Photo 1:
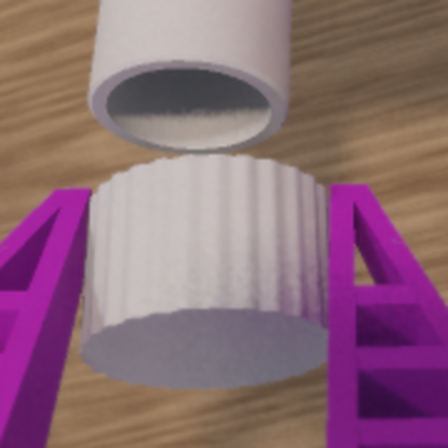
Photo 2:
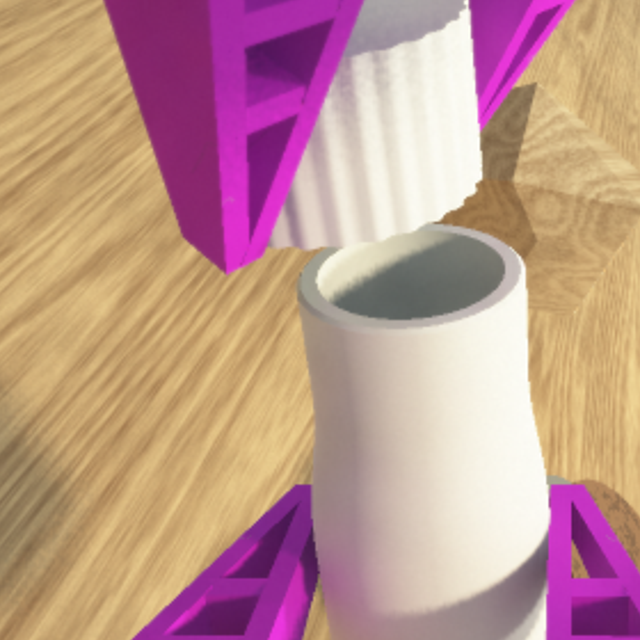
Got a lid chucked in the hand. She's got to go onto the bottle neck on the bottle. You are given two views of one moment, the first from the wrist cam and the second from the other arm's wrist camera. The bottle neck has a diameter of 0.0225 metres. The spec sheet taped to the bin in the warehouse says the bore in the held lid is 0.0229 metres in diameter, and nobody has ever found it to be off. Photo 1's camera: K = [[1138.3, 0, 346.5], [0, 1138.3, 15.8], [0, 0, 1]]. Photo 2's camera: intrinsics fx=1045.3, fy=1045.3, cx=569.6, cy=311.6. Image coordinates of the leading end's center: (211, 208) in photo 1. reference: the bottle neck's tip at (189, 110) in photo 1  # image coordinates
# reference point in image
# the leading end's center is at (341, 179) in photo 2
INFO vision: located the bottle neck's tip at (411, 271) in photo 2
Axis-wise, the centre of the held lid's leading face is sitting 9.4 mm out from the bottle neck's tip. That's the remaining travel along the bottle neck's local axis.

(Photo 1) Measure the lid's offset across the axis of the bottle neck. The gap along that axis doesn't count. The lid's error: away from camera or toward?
Away from the camera.
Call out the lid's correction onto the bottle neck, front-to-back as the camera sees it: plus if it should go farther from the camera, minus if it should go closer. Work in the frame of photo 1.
-5 mm
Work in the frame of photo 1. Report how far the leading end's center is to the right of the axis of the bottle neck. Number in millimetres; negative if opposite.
3
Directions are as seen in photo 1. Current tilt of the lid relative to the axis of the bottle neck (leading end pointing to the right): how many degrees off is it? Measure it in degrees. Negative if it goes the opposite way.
-3
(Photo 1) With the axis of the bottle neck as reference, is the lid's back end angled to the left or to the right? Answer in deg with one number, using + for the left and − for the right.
-3
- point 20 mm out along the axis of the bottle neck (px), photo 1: (176, 281)
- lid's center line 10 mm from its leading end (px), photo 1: (210, 295)
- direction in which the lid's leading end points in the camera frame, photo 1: [-0.06, -0.83, 0.56]
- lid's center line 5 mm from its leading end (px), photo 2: (333, 130)
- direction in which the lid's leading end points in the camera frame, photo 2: [0.03, 0.84, 0.54]
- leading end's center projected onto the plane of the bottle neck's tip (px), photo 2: (351, 266)
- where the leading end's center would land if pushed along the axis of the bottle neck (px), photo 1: (215, 134)
